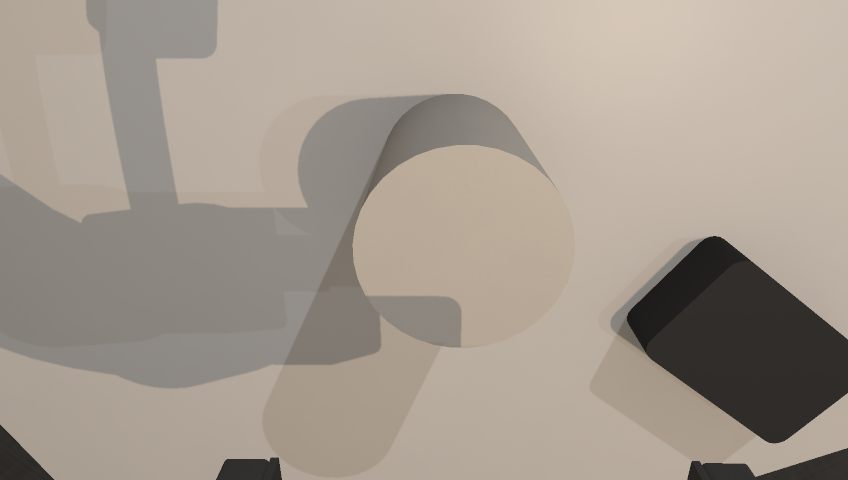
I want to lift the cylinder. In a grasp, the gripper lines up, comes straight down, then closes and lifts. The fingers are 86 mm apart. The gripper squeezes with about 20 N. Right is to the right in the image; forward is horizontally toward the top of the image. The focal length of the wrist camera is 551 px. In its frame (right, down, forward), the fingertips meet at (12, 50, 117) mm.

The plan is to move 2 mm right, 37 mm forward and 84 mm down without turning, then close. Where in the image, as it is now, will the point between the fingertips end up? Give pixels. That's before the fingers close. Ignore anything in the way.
(473, 189)

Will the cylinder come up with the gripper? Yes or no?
Yes
